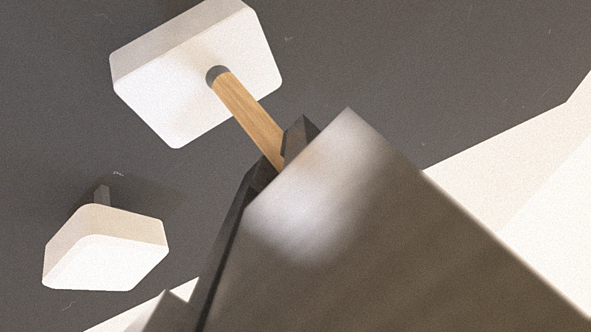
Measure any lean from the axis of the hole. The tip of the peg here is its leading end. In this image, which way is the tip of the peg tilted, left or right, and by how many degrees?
Left, 11 degrees
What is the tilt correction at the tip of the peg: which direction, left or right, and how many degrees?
Right, 11°
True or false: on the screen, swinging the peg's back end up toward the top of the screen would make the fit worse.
False
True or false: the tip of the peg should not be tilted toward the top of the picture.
True
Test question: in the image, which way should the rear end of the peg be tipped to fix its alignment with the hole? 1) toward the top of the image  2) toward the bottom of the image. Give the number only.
1
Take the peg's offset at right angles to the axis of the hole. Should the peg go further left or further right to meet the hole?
left
